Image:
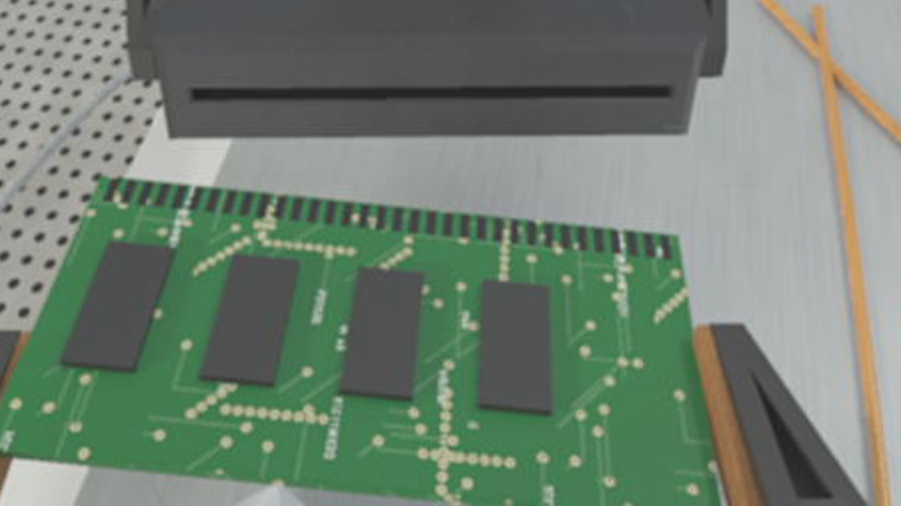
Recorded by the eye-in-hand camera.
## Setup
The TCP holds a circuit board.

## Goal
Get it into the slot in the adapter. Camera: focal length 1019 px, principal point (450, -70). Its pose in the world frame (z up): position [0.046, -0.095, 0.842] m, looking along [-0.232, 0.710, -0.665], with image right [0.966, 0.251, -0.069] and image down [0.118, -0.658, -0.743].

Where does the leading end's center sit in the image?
(389, 208)

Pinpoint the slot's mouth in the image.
(434, 95)

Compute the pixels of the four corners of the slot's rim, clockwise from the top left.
(195, 90), (668, 87), (666, 99), (197, 102)

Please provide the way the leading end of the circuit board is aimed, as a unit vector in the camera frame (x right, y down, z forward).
[0.05, -0.56, 0.82]

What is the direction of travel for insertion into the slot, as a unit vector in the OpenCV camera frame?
[-0.03, -0.52, 0.85]

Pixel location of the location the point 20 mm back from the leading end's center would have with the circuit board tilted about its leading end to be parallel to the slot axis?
(386, 353)

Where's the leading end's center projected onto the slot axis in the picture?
(438, 239)

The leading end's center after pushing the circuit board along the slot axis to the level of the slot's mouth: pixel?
(393, 65)

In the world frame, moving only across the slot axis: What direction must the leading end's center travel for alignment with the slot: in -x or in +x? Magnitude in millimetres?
5.5 mm +x

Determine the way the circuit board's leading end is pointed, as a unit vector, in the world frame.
[-0.20, 0.97, -0.13]

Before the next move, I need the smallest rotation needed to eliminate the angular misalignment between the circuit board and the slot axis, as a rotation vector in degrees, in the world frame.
[-3, 0, 5]

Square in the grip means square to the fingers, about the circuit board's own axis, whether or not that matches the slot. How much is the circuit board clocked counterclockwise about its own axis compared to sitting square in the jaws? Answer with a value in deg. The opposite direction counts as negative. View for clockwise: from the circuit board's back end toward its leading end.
-3

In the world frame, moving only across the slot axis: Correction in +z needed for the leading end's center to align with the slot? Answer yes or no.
No

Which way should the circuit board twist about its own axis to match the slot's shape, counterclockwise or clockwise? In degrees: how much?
4 degrees counterclockwise

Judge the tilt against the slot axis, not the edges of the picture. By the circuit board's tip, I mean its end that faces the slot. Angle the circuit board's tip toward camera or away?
away

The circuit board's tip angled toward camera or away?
toward

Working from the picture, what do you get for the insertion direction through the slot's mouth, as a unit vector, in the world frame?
[-0.29, 0.94, -0.18]

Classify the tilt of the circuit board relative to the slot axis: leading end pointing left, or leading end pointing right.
Right

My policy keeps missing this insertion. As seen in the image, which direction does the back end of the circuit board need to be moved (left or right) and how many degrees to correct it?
Right, 5 degrees

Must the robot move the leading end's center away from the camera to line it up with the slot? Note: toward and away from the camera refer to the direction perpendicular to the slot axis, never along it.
Yes

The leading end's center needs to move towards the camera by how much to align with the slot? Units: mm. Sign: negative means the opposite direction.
-5.6
